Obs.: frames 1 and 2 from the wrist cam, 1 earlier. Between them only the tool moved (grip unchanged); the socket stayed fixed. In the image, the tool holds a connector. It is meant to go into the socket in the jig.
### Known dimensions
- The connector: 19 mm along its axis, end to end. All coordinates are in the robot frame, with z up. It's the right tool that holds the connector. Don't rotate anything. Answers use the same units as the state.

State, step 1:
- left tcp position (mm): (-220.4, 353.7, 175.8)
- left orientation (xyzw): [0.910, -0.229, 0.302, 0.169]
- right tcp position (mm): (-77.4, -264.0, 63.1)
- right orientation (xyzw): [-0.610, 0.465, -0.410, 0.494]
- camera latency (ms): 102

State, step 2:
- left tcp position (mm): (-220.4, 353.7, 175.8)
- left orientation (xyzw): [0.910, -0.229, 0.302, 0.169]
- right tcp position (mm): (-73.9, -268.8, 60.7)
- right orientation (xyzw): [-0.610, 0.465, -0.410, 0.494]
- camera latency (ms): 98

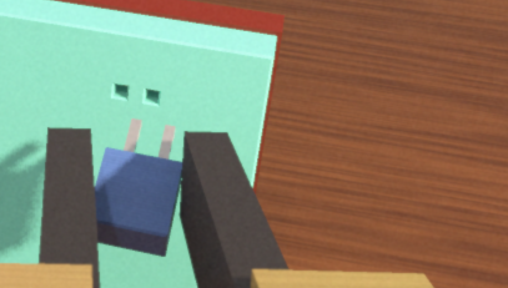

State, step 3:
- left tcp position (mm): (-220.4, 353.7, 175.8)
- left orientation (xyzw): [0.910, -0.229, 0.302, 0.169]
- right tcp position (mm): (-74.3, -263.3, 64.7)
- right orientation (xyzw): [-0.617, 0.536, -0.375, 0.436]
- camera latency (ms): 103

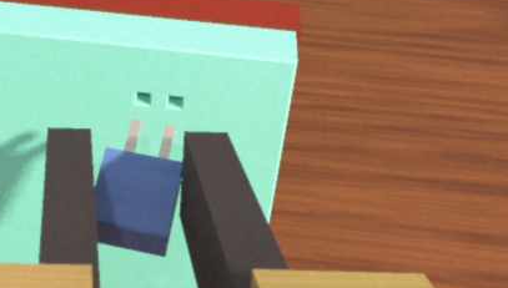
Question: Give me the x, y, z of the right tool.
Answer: (-74.3, -263.3, 64.7)
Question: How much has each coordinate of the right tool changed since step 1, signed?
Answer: (3.1, 0.7, 1.6)
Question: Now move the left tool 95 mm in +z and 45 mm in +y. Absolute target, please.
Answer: (-220.4, 398.7, 270.8)
